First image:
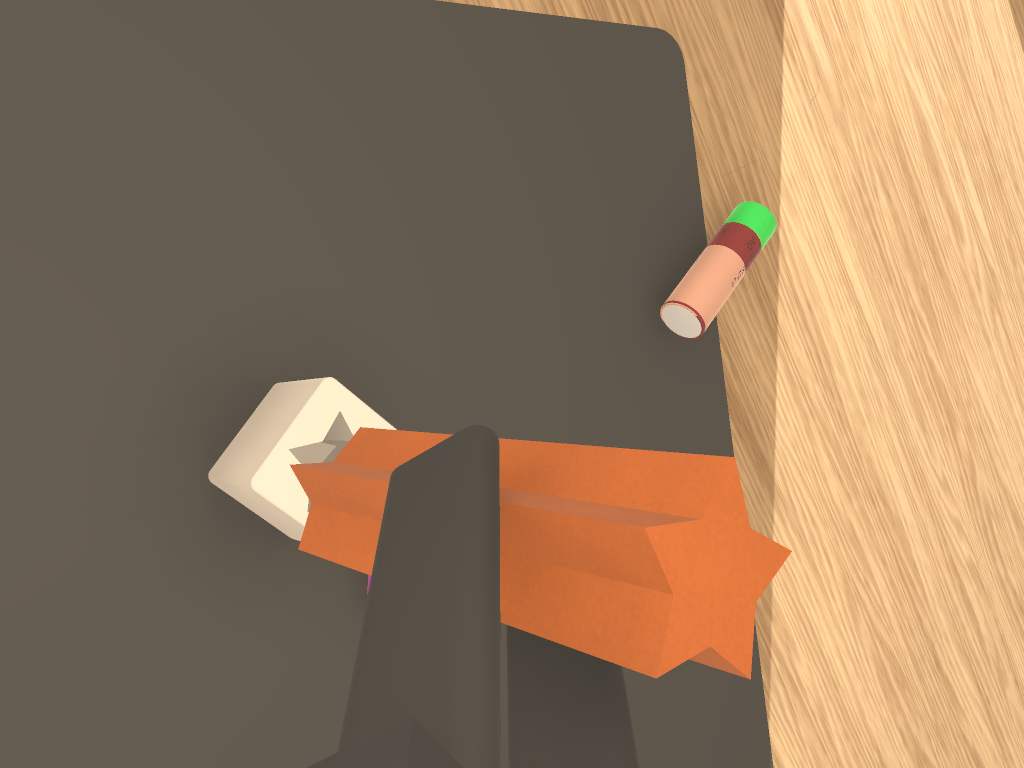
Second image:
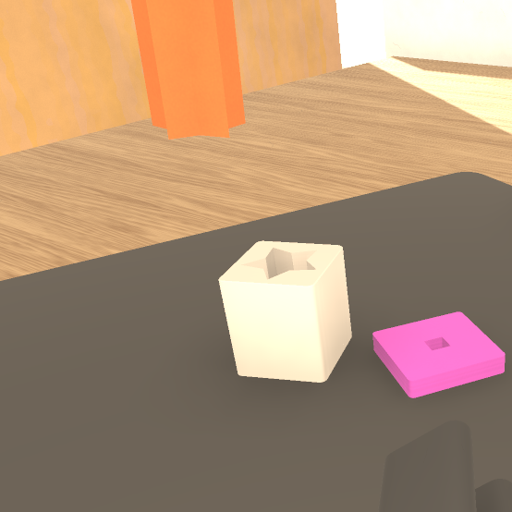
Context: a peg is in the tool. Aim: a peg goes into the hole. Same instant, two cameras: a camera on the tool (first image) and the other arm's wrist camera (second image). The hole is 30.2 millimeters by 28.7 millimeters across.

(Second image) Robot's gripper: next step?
Swing the peg's back end 3.2° left, pivoting on its tip. Turn it 10.0° counterclockwise, as seen from its back end. Shift the peg 20.5 mm right and 7.5 mm away from the camera. Then slide it straight in.
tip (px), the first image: (347, 496)
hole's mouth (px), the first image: (339, 465)
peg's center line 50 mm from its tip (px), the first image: (477, 524)
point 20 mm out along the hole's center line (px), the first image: (369, 468)
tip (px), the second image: (199, 128)
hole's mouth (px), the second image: (283, 261)
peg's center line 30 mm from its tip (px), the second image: (185, 29)
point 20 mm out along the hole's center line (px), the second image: (275, 212)
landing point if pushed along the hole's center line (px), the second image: (229, 277)
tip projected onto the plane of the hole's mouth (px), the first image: (265, 482)
